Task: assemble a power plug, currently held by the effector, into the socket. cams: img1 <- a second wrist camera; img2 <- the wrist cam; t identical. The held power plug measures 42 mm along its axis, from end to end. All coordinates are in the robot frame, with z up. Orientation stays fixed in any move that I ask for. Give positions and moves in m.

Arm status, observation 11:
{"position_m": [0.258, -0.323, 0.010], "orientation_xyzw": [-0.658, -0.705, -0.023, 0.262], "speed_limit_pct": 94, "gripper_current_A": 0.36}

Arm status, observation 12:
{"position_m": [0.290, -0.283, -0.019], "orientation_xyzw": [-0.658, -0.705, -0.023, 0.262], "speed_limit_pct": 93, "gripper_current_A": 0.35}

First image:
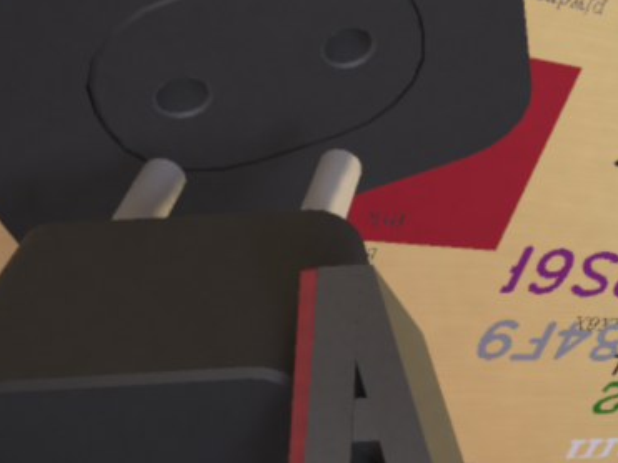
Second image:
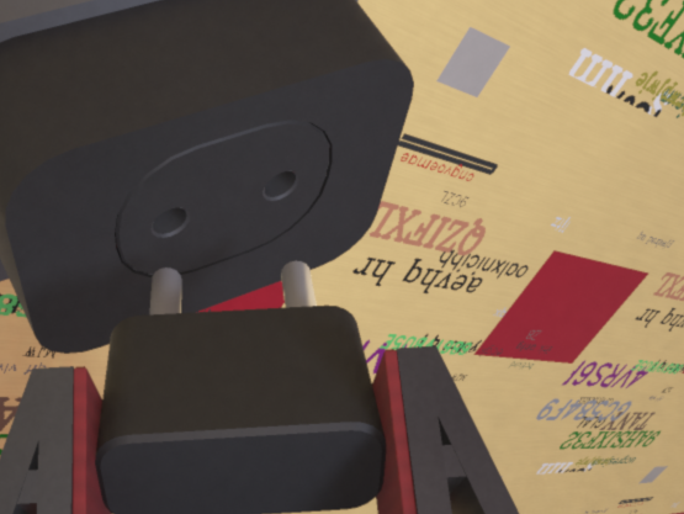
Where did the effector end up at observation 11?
[0.258, -0.323, 0.010]
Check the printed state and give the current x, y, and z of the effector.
[0.290, -0.283, -0.019]
